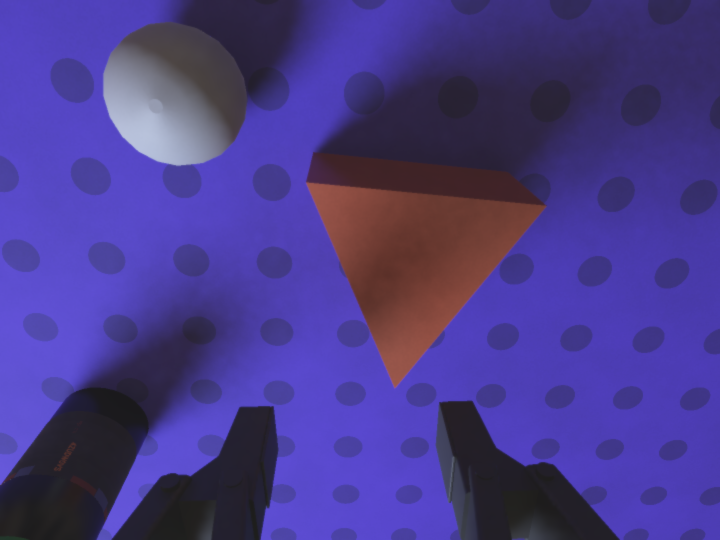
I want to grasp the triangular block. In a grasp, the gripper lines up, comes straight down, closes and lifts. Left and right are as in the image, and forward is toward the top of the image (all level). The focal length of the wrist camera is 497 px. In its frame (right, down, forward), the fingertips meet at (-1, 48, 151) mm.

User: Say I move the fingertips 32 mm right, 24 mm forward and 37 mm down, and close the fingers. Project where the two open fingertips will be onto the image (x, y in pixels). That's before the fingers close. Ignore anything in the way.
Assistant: (374, 299) and (512, 296)

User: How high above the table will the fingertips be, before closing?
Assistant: 23 mm

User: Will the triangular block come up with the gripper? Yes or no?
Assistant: No
